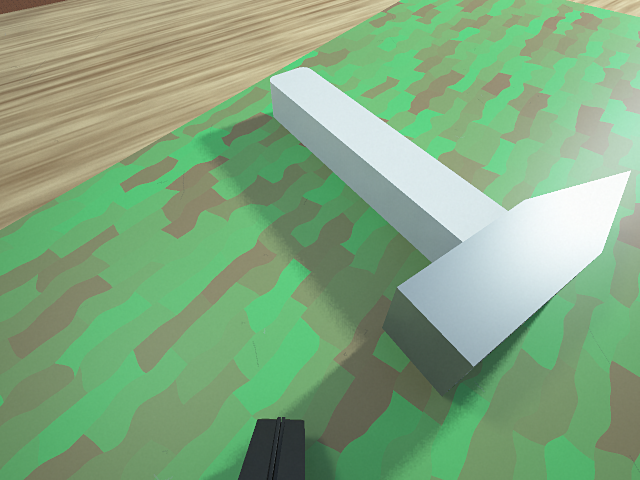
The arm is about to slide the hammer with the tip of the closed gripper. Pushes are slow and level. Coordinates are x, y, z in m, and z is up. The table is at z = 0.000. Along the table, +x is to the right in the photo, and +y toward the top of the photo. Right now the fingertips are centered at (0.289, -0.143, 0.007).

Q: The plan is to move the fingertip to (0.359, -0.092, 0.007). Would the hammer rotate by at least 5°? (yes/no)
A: no
